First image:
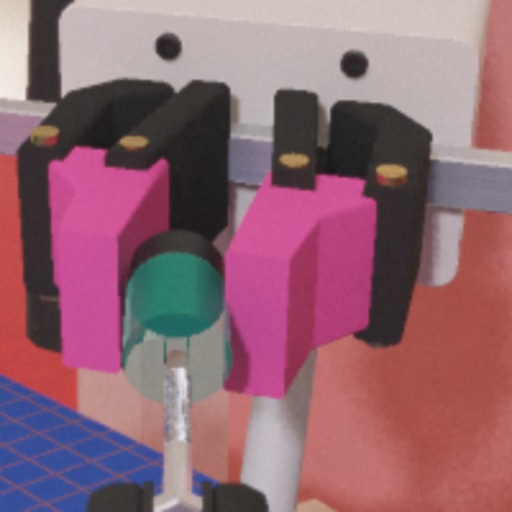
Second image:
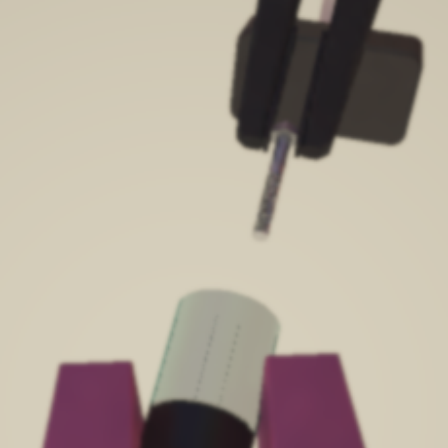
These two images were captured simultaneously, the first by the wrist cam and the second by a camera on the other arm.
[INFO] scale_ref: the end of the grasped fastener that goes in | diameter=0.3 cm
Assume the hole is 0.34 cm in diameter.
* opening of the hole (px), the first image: [176, 360]
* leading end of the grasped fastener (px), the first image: [177, 377]
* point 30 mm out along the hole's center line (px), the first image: [176, 507]
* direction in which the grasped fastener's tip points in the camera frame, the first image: [0.00, -0.44, 0.90]
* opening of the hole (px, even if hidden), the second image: [228, 319]
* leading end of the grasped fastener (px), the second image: [260, 236]
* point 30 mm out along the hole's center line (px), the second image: [269, 157]
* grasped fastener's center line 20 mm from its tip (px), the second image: [281, 148]
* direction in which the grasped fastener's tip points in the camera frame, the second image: [-0.23, 0.89, -0.39]
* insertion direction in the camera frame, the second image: [-0.23, 0.89, -0.40]
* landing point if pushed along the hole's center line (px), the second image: [227, 368]
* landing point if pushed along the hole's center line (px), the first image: [177, 262]
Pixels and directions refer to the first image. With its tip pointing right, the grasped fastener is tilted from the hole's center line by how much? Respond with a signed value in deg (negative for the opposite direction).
0
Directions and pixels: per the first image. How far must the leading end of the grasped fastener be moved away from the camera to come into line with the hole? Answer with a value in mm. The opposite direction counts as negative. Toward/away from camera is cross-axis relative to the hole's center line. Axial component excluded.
15
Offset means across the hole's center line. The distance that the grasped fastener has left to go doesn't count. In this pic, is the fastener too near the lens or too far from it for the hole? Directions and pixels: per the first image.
Too near
